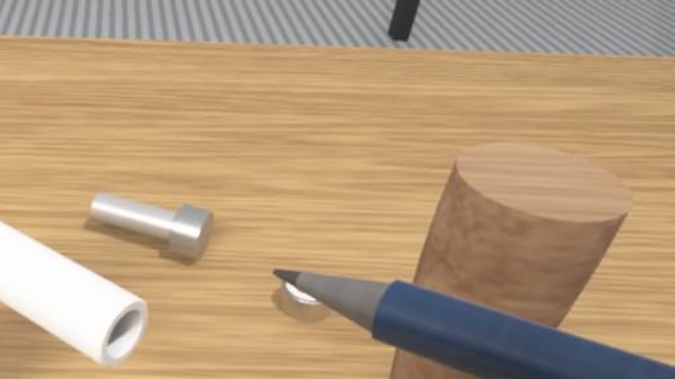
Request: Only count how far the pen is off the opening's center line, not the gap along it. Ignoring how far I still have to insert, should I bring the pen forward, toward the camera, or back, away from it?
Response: I should bring it back.

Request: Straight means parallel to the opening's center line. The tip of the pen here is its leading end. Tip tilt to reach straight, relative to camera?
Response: 5° toward the camera.

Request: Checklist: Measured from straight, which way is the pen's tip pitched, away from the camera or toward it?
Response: The tip is pitched 5° away from the camera.

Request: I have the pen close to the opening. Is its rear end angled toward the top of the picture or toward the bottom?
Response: Top

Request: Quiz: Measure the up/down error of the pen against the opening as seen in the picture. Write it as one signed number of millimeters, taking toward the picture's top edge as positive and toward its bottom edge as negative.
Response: +20 mm
